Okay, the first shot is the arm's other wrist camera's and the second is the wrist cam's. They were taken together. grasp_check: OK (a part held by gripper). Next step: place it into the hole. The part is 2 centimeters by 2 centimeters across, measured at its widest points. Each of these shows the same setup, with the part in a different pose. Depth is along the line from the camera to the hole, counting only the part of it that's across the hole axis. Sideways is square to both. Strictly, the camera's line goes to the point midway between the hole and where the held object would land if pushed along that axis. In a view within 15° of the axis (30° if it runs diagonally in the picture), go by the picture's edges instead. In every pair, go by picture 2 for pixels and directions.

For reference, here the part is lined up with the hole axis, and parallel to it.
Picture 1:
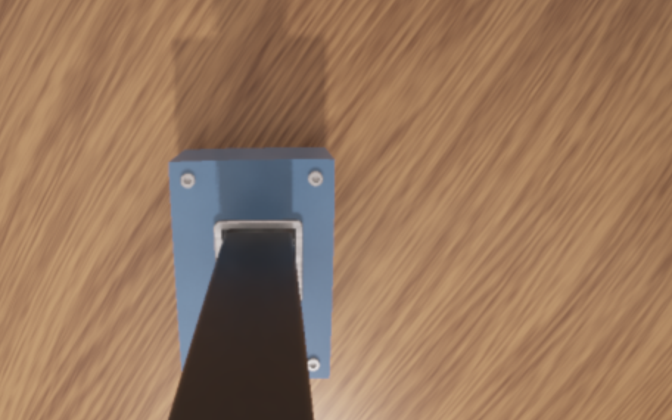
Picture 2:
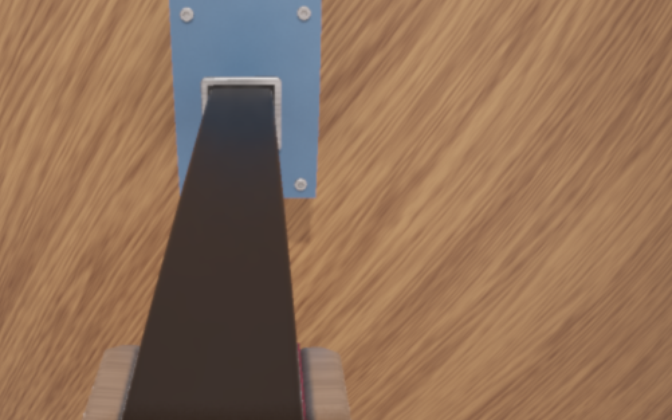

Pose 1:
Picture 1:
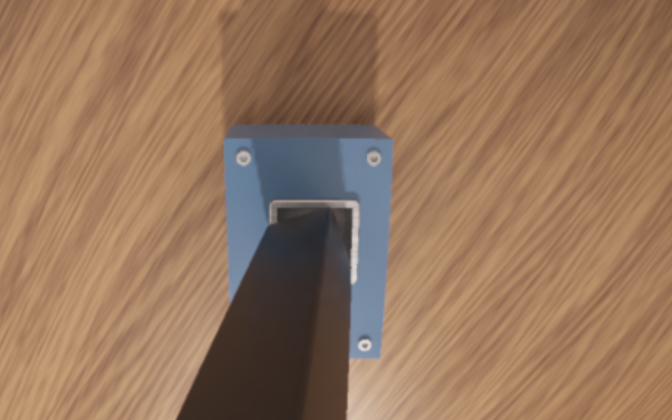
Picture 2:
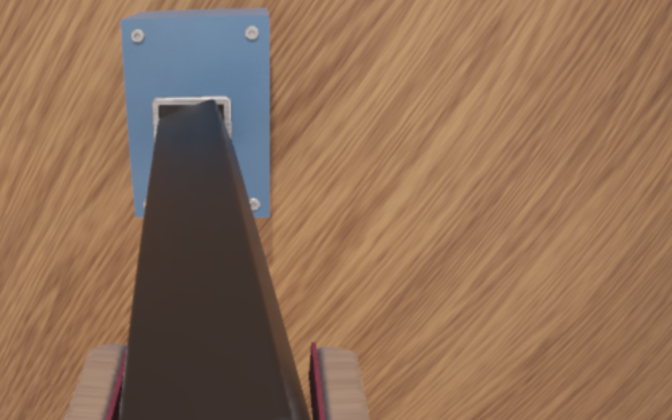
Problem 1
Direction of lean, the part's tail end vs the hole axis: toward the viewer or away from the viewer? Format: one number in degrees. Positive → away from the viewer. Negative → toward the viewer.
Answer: -2
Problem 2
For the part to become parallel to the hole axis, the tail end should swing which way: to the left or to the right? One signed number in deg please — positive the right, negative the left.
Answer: -7
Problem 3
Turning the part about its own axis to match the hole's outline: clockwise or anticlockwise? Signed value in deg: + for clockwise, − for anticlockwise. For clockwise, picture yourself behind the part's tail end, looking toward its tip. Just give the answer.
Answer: 19
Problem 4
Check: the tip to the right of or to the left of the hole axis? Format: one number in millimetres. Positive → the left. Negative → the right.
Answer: -1
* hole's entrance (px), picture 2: x=192, y=136
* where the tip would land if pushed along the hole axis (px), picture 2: x=197, y=134
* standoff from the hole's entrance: 2 mm

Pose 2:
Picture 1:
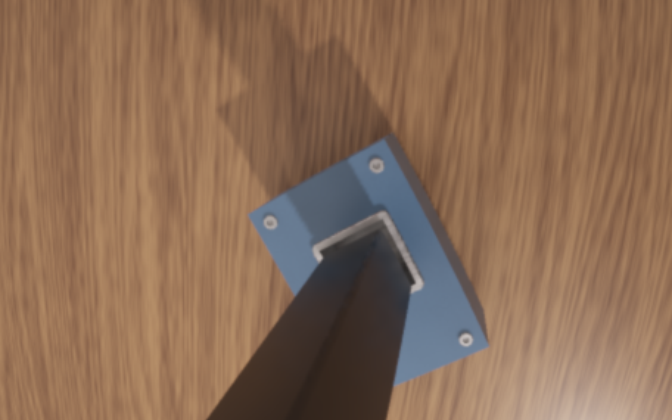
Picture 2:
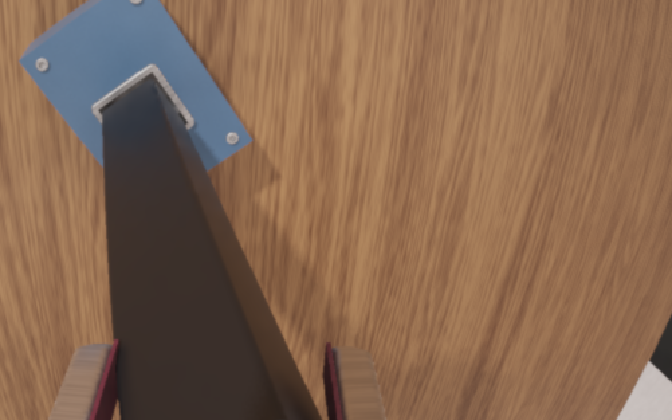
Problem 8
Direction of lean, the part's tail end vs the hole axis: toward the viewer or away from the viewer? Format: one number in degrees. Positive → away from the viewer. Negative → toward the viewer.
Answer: 0
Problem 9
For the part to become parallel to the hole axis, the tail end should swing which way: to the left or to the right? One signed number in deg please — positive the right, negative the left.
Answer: 0
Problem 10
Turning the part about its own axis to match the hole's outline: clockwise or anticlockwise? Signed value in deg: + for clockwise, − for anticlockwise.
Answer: 0
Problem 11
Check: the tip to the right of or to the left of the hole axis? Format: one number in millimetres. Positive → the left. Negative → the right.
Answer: 0
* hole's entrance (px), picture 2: x=143, y=116
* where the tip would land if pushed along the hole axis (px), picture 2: x=142, y=114
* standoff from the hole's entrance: 5 mm

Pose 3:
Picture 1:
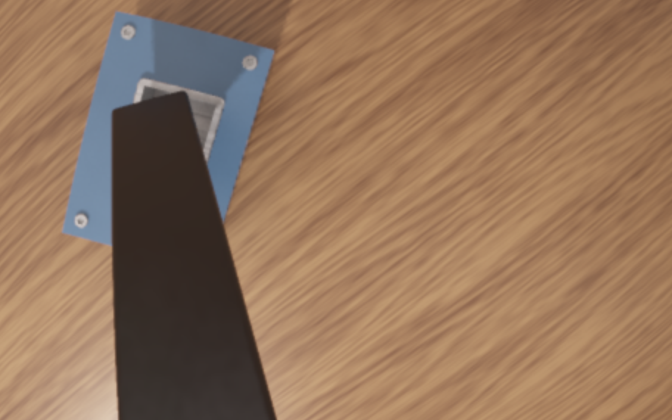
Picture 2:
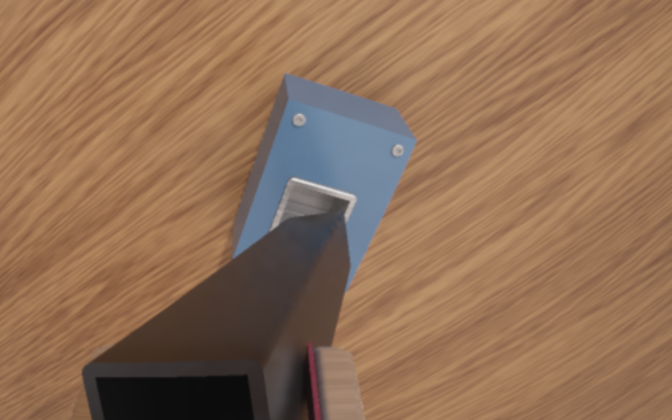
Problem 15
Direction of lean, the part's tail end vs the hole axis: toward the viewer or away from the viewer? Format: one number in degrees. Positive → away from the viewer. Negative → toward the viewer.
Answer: -25
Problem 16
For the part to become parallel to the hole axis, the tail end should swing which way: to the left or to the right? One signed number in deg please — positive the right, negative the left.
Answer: 7
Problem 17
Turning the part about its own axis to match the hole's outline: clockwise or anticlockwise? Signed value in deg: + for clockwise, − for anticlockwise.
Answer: 28
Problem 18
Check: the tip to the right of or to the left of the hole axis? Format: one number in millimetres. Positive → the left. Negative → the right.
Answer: -1
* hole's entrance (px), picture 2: x=312, y=218
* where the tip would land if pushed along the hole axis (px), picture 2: x=314, y=218
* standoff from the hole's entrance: 17 mm

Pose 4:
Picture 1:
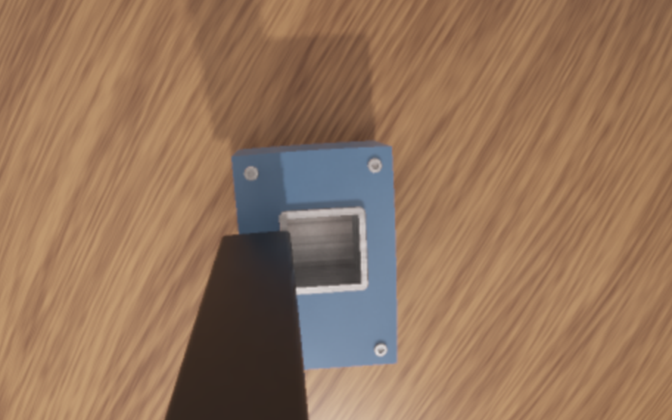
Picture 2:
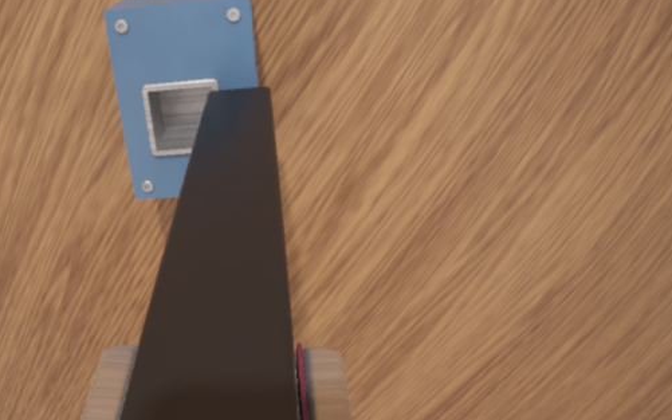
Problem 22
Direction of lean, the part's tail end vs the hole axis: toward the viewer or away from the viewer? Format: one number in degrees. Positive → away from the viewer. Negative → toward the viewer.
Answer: -2
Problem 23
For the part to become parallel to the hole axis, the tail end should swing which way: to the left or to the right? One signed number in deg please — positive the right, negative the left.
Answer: 1
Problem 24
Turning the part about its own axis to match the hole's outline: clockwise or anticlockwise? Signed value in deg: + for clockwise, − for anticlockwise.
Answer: 0
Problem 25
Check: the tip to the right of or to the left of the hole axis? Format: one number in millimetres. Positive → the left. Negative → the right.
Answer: -19
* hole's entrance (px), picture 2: x=183, y=119
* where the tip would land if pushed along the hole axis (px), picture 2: x=242, y=111
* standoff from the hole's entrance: 7 mm

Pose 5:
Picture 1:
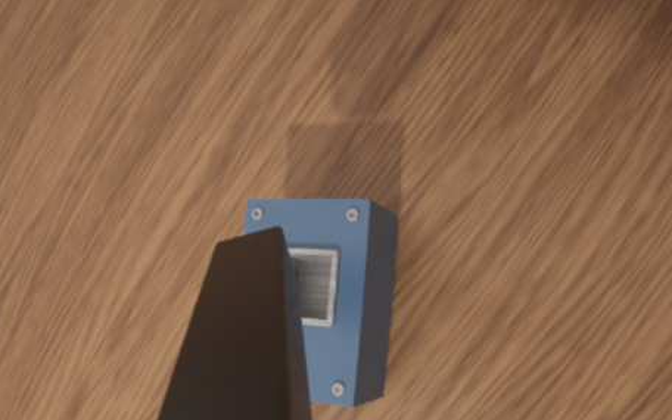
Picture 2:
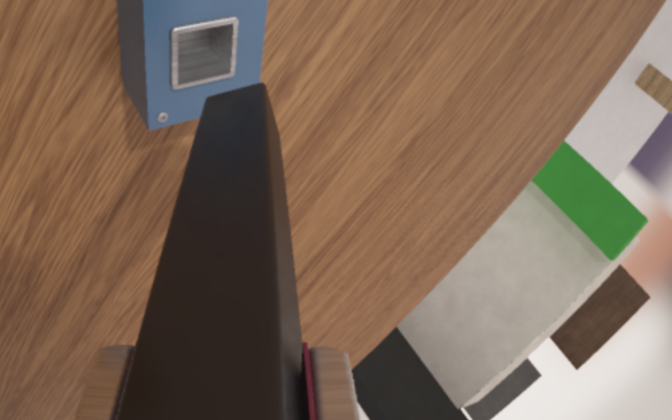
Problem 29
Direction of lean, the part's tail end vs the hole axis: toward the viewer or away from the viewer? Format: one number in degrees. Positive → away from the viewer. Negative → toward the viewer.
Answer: -33
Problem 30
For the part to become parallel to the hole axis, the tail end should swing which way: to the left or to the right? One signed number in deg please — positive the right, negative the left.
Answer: 11
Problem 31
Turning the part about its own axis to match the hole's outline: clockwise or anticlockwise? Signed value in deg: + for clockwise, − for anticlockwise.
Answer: 15
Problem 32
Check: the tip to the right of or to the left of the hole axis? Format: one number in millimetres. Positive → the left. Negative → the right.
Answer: 4
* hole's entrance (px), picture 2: x=205, y=54
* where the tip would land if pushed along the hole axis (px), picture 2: x=199, y=64
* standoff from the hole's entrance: 35 mm
